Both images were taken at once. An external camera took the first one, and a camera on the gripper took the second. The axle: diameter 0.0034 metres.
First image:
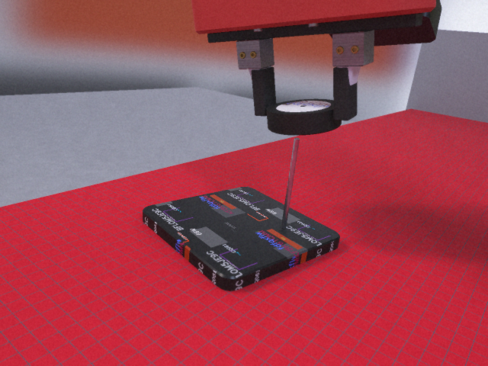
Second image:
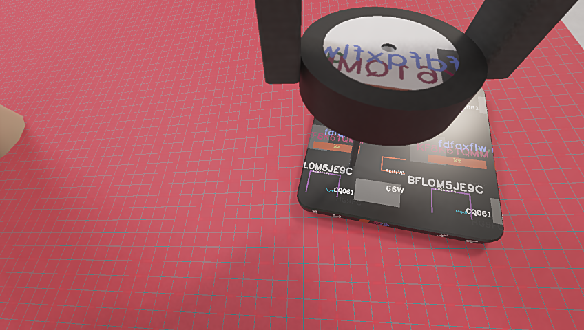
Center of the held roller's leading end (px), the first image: (304, 125)
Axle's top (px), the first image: (297, 138)
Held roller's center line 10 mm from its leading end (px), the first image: (303, 110)
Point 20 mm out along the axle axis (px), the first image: (302, 105)
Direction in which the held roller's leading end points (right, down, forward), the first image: [0.09, 0.93, 0.37]
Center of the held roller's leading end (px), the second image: (374, 88)
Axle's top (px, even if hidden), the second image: (367, 87)
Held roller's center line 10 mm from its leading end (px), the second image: (385, 56)
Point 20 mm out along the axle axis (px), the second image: (378, 31)
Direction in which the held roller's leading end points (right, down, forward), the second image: [0.01, 0.54, 0.84]
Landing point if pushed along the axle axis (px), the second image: (370, 103)
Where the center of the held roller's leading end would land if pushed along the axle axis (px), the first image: (302, 136)
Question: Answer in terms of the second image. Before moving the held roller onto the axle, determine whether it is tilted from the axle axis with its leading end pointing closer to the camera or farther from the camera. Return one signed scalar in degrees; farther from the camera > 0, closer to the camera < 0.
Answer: -10
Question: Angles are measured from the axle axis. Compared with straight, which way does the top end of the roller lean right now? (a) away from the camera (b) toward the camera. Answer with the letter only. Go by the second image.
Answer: a
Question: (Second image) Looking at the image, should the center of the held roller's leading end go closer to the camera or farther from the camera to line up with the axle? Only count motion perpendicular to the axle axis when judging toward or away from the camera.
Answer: Farther
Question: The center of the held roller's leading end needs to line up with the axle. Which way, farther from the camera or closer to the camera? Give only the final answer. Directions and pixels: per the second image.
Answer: Farther
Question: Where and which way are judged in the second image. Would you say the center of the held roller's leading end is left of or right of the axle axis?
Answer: Right
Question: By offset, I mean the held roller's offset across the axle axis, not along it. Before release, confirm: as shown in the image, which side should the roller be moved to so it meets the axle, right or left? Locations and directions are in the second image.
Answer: Left
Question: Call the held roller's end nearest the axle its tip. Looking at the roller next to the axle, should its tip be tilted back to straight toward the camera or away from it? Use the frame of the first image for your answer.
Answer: Its tip should be tilted back toward the camera.
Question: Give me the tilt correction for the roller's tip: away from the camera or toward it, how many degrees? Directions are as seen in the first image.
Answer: Toward the camera, 3°
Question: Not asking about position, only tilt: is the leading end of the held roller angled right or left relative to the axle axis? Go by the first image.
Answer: Right
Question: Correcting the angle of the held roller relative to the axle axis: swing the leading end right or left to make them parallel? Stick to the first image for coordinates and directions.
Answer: Left
